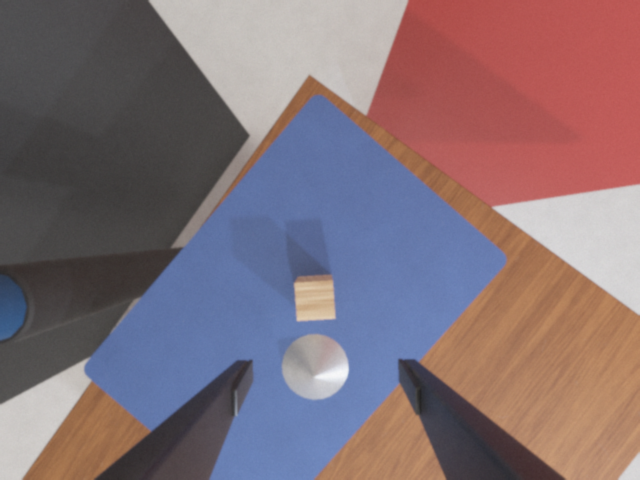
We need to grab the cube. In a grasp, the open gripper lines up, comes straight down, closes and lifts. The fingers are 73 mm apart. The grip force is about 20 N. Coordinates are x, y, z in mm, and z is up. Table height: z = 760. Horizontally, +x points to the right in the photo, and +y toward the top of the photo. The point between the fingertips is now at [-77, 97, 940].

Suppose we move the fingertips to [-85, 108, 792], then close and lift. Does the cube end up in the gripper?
Yes.

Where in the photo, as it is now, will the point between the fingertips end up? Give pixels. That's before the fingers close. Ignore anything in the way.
[316, 289]
